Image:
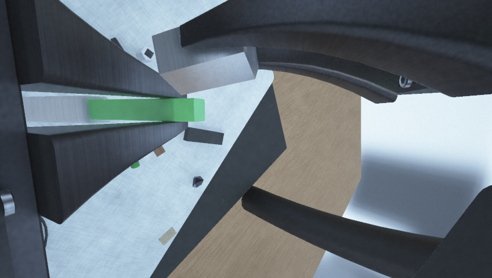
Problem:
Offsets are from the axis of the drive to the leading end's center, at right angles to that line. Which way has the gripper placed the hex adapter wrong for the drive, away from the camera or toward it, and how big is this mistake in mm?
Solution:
Toward the camera, 17.5 mm.
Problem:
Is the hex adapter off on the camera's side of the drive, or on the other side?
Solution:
the camera's side
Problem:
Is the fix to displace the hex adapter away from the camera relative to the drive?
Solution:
Yes
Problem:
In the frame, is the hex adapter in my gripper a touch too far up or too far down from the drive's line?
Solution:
up
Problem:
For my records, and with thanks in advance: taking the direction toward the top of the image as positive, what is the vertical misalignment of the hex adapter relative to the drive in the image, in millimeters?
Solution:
+16.6 mm
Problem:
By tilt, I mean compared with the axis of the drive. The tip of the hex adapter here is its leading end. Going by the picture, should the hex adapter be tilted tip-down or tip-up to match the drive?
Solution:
tip-up
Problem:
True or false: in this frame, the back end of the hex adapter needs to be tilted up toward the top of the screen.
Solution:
False
